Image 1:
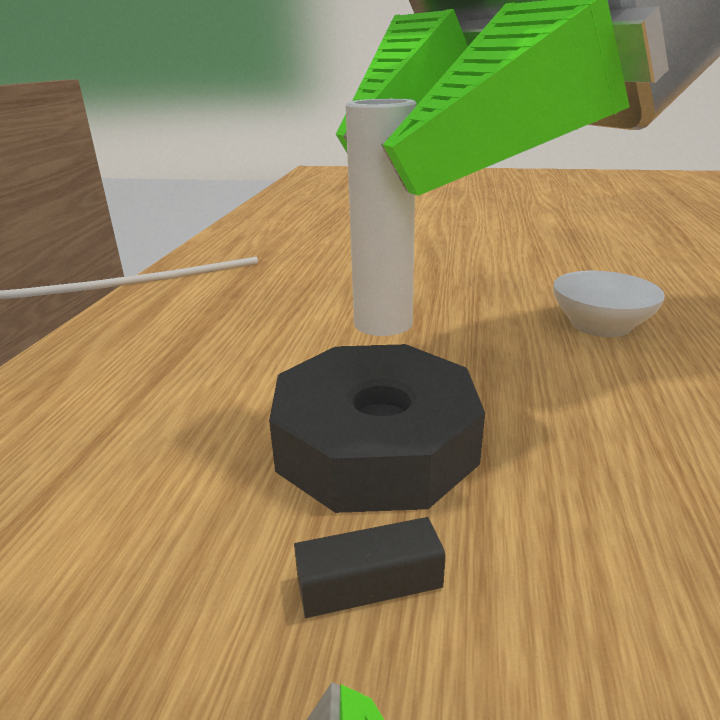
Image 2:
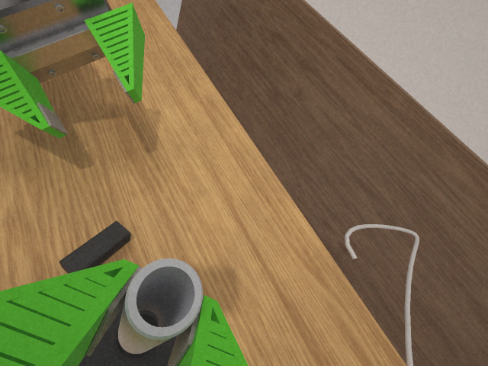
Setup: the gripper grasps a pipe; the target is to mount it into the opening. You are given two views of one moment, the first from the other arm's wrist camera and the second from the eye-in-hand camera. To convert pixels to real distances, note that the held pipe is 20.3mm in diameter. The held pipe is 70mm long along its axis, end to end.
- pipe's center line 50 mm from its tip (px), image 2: x=156, y=308
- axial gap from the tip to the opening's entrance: 30.8 mm
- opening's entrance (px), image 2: x=139, y=335

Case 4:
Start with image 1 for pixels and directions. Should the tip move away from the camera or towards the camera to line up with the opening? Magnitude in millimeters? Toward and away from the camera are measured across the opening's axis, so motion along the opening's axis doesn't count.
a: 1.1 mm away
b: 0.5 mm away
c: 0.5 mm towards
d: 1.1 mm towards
a

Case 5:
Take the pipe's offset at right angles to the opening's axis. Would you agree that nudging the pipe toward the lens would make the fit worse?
Yes
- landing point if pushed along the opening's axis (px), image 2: x=137, y=334
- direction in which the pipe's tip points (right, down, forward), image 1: [0.03, 0.87, 0.49]

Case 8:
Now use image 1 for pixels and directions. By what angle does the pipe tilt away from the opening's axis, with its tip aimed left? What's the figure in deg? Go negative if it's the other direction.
0
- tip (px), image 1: x=383, y=322
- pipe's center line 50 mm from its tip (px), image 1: x=381, y=172
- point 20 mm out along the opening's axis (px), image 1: x=381, y=348
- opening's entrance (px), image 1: x=381, y=396
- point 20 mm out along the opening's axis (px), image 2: x=142, y=331
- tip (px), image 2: x=142, y=327
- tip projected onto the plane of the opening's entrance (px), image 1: x=383, y=398

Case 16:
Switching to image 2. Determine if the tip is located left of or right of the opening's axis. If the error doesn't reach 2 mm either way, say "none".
none
